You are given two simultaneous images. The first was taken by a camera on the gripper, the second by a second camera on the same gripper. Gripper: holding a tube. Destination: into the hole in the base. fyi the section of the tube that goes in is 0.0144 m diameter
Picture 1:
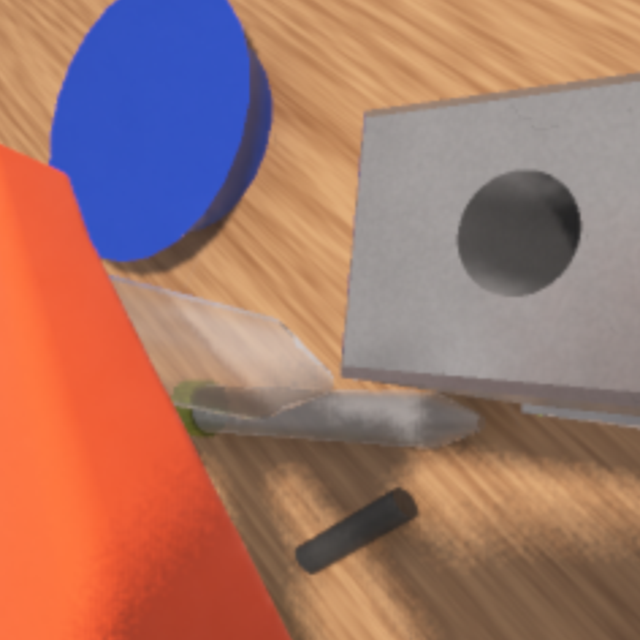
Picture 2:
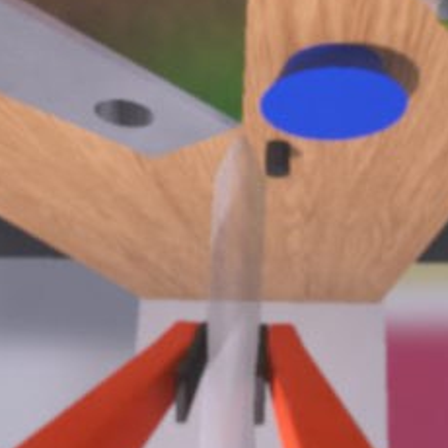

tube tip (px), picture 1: [323, 382]
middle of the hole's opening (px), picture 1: [516, 233]
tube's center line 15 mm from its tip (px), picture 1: [246, 365]
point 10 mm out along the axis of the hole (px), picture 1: [469, 219]
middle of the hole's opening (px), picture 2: [124, 114]
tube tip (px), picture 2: [242, 137]
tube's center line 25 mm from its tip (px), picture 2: [238, 222]
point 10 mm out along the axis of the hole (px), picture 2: [121, 147]
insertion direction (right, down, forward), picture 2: [0.03, -0.97, 0.24]
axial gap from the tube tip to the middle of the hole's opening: 2.9 mm
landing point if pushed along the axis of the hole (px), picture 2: [242, 127]
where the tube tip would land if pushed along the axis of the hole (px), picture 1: [337, 384]
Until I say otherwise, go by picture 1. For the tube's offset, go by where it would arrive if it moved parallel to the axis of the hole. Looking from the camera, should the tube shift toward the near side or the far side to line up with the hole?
Near side
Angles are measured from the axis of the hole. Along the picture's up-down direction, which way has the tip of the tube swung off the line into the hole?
Downward
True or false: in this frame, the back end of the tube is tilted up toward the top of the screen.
True
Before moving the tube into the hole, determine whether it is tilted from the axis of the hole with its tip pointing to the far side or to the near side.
near side
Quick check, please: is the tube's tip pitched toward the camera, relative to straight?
Yes
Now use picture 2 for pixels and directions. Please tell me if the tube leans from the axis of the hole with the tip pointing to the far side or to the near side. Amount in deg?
5° to the near side
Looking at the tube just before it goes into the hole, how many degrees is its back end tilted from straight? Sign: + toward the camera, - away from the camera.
-5°
